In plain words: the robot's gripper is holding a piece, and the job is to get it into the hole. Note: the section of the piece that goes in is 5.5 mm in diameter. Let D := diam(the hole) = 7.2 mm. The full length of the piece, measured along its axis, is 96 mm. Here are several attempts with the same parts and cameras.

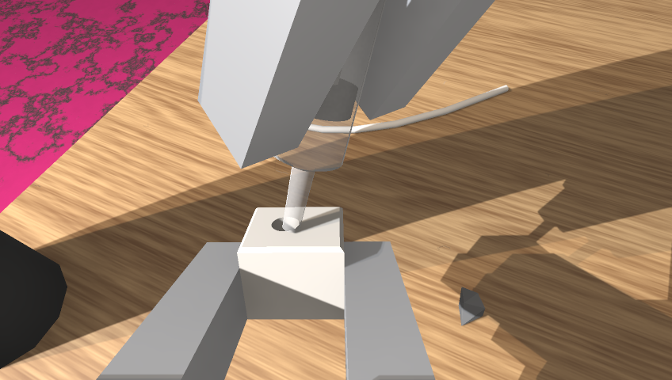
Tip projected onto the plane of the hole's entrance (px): (291, 229)

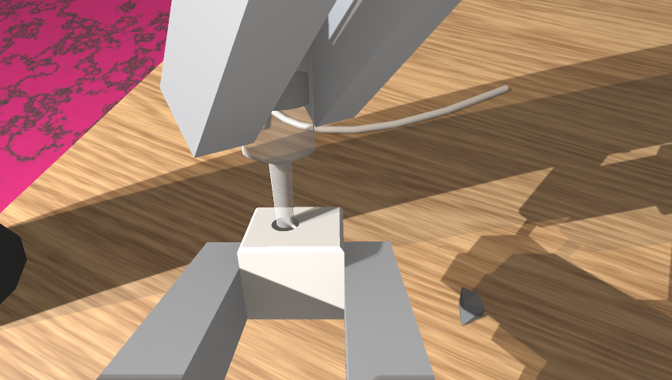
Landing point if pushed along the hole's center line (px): (285, 223)

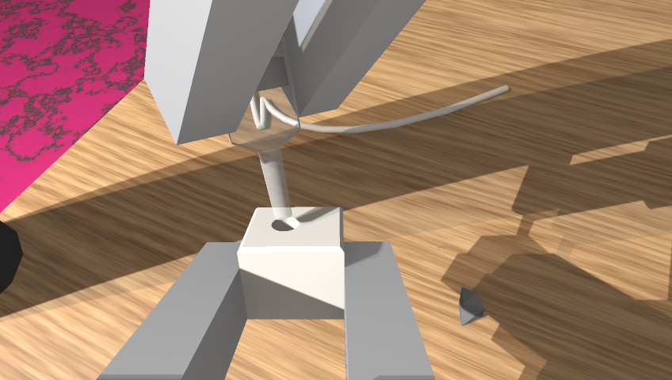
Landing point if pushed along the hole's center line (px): (284, 227)

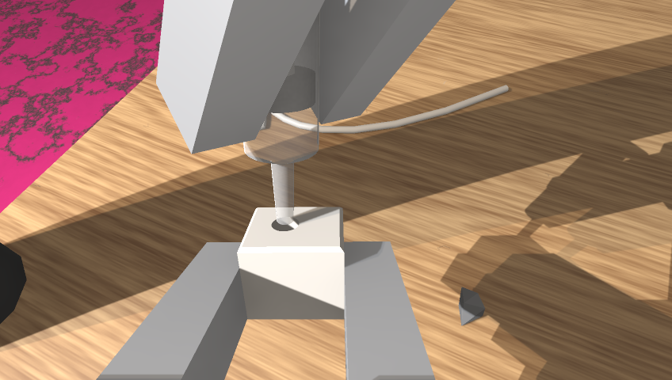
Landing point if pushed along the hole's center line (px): (285, 224)

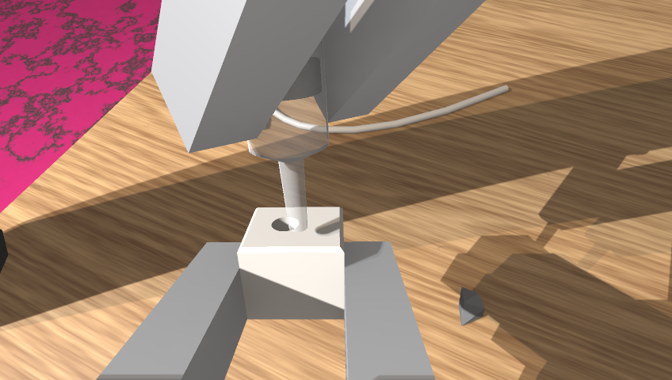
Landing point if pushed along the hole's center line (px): (299, 240)

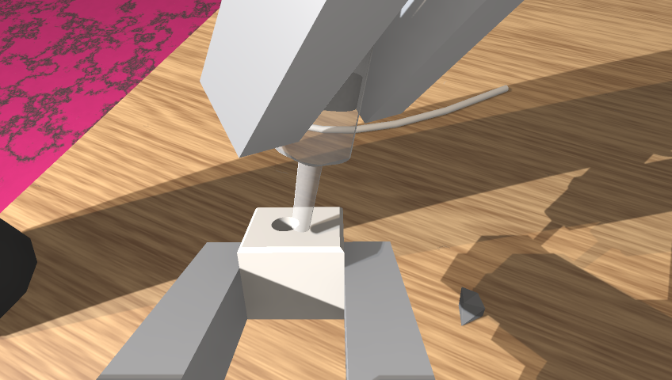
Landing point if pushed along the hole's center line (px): (300, 234)
